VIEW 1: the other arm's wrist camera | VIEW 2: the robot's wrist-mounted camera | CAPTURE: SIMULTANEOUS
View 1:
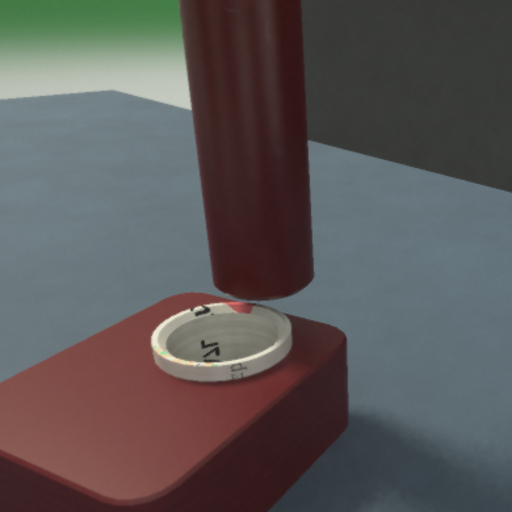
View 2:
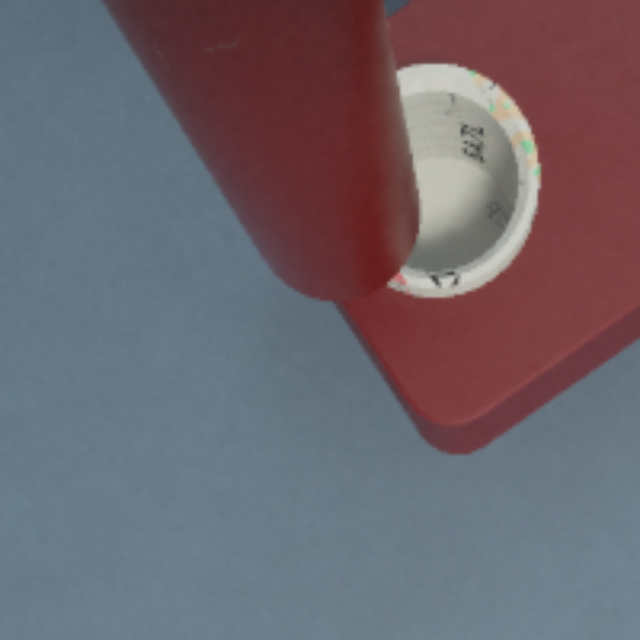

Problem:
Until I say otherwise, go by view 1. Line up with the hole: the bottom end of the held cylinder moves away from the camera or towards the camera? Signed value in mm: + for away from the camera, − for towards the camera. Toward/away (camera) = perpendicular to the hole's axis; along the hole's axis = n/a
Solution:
-14.2
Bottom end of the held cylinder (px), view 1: (264, 282)
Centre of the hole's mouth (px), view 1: (222, 331)
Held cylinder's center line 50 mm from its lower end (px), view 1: (250, 117)
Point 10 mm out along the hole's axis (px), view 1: (219, 300)
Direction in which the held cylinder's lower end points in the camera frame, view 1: [-0.01, 0.89, 0.45]
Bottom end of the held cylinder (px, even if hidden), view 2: (337, 216)
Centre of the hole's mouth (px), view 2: (433, 177)
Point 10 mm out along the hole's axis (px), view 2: (429, 150)
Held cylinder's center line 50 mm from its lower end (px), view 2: (271, 48)
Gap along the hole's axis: 8.1 mm
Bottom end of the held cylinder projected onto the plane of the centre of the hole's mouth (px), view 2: (344, 235)
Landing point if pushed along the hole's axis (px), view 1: (266, 306)
